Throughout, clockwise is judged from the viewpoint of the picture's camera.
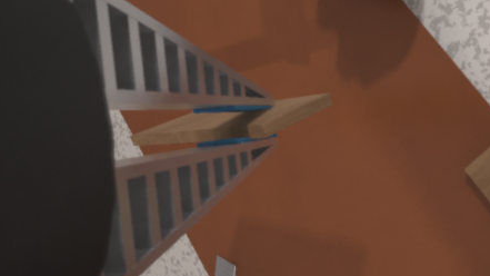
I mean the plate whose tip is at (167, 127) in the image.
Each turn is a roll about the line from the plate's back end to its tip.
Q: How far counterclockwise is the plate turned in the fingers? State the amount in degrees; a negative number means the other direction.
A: 17
